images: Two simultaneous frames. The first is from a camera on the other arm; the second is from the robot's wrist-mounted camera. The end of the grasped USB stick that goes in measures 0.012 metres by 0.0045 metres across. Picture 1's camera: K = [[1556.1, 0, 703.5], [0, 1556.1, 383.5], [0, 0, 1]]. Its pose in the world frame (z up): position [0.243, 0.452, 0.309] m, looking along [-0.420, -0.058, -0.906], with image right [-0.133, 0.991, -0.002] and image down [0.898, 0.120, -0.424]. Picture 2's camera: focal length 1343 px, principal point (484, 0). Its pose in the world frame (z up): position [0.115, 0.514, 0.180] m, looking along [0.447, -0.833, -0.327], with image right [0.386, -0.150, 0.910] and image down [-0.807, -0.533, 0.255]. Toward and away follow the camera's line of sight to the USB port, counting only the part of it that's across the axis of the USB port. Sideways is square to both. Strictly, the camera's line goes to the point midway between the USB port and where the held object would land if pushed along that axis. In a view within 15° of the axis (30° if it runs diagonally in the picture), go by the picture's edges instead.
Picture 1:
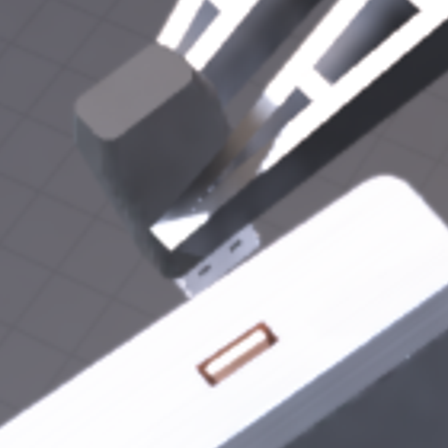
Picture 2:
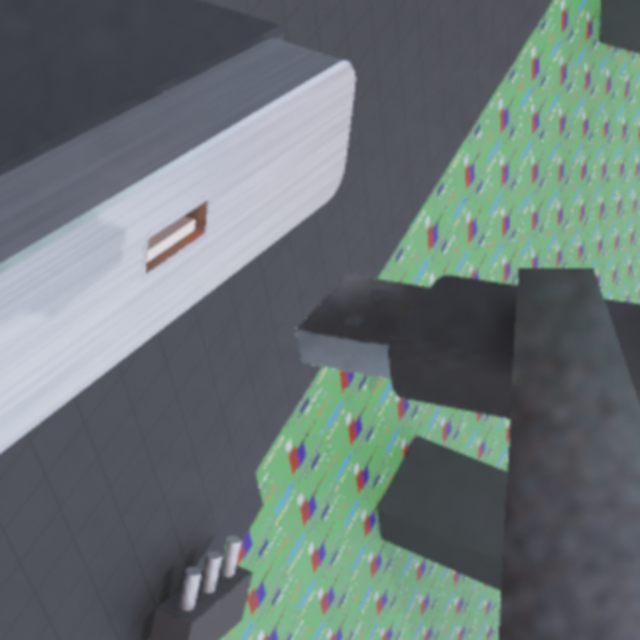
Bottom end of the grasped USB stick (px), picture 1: (216, 261)
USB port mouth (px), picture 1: (237, 353)
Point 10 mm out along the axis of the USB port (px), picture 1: (218, 323)
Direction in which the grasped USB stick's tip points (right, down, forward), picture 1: [-0.13, 0.28, 0.95]
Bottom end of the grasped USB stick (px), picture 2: (323, 316)
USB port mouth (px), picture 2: (177, 235)
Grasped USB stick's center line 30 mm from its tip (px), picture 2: (573, 360)
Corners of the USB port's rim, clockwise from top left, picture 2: (147, 238), (208, 198), (205, 233), (144, 275)
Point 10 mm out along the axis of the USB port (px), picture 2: (247, 262)
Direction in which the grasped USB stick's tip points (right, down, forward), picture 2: [-0.92, -0.06, 0.39]
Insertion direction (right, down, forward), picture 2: [-0.91, -0.25, 0.33]
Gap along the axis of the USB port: 22.8 mm
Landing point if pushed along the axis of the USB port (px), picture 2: (156, 253)
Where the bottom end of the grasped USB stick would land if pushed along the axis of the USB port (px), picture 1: (259, 335)
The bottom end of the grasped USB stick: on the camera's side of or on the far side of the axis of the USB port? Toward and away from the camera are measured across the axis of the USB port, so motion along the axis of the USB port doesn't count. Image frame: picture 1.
Far side
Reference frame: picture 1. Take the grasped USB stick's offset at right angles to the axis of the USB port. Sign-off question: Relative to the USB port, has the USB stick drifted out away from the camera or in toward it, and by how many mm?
Out away from the camera, 0.9 mm
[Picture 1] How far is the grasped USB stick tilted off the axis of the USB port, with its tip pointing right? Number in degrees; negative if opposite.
-1
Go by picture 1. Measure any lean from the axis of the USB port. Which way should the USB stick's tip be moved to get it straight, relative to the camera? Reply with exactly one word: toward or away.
toward
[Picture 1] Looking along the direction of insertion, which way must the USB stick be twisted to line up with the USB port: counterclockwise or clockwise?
clockwise
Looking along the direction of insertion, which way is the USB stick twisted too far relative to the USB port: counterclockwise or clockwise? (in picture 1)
counterclockwise
